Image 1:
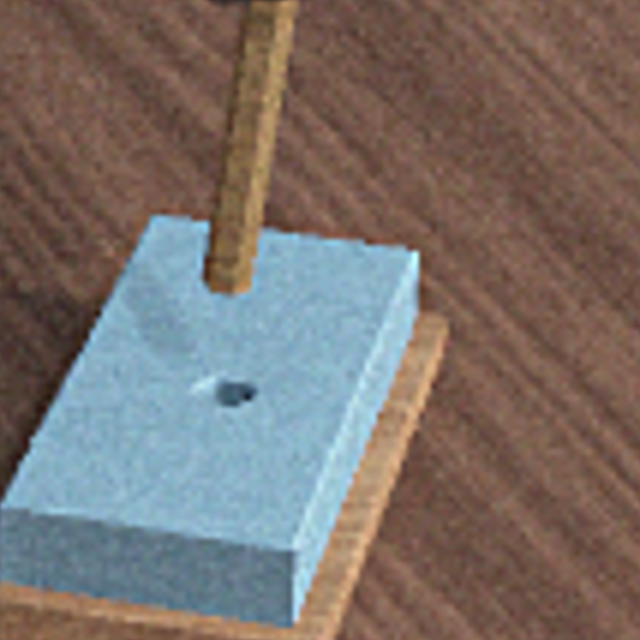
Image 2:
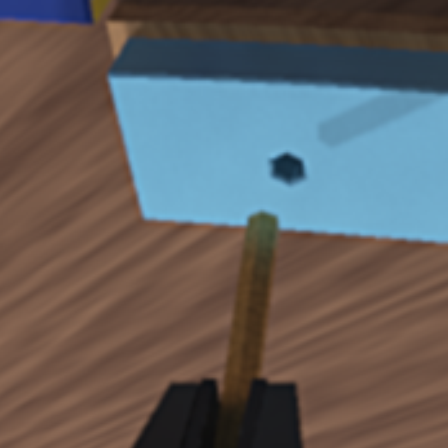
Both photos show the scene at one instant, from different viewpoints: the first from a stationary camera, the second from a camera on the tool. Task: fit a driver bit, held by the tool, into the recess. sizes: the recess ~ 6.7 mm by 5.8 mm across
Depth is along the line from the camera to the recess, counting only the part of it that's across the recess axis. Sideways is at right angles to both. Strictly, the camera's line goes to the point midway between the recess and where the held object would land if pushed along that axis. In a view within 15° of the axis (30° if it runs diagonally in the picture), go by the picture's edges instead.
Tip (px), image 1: [225, 287]
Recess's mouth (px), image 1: [226, 389]
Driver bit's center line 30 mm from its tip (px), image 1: [264, 35]
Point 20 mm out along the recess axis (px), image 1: [232, 236]
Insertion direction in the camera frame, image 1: [0.00, 0.80, 0.60]
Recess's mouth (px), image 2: [287, 168]
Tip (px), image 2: [264, 220]
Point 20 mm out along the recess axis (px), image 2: [258, 249]
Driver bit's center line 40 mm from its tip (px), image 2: [236, 426]
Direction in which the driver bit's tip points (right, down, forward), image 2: [0.00, -0.81, 0.58]
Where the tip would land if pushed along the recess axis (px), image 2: [284, 166]
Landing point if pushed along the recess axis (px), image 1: [221, 391]
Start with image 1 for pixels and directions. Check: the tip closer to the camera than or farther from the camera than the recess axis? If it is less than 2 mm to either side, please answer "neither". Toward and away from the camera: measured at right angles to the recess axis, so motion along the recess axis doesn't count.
neither
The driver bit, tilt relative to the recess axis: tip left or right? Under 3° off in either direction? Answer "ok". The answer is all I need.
Left
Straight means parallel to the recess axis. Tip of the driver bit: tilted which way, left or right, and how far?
6.2° to the left
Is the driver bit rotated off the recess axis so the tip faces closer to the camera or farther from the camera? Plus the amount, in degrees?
Closer, 6.6°
